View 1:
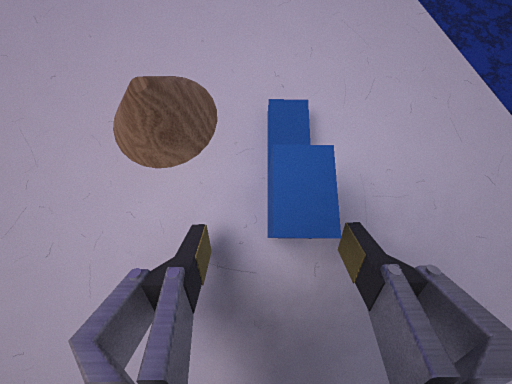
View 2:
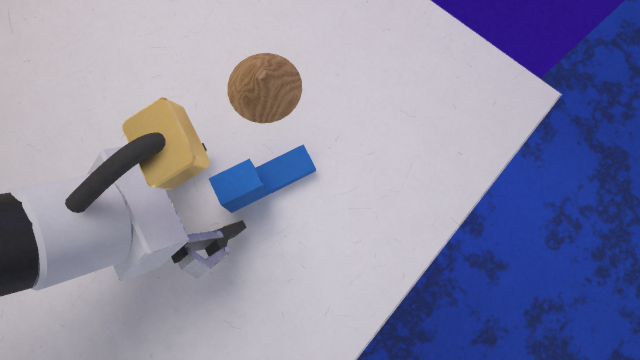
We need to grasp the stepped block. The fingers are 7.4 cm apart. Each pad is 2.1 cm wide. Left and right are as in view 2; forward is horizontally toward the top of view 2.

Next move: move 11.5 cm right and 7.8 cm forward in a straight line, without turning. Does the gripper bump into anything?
Yes.
